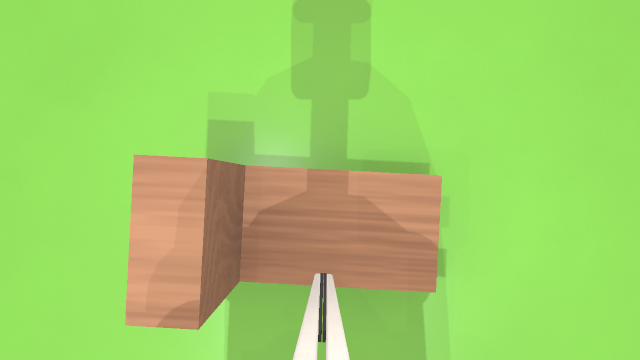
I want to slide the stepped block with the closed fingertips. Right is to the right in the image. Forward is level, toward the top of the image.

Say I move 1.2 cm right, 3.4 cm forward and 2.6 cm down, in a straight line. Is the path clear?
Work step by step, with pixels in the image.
Path of the gripper's tip: (323, 278) to (352, 181)
Height above the table: 2.2 cm to -0.4 cm
After 0.7 cm, a finger hits the stepped block at (329, 264).
Answer: No

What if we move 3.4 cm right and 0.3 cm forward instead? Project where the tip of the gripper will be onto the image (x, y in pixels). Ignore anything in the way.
(423, 268)
